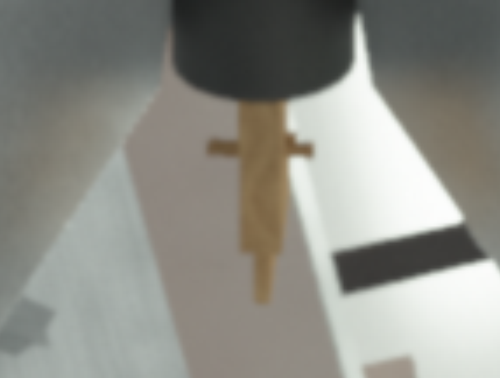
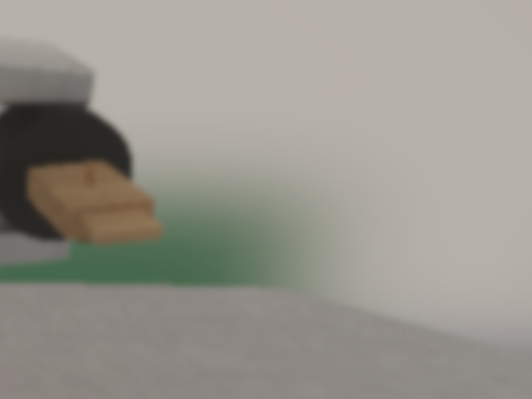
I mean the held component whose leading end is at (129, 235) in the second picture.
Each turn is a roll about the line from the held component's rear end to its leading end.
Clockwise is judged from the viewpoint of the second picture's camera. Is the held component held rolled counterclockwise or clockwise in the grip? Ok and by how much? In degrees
Counterclockwise, 5°
